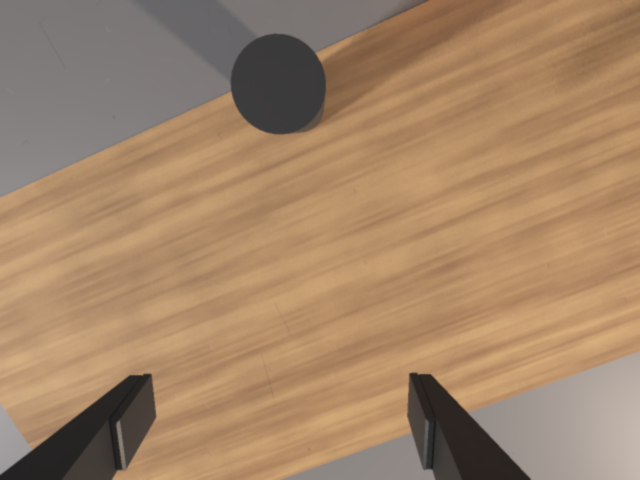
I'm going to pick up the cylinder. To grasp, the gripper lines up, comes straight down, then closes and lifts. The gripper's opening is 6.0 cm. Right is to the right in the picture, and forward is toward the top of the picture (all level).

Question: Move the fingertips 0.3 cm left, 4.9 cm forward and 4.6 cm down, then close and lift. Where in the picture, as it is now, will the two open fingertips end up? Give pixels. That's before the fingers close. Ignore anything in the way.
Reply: (184, 170) and (377, 169)

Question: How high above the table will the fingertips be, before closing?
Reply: 9.2 cm

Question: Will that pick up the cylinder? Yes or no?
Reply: No
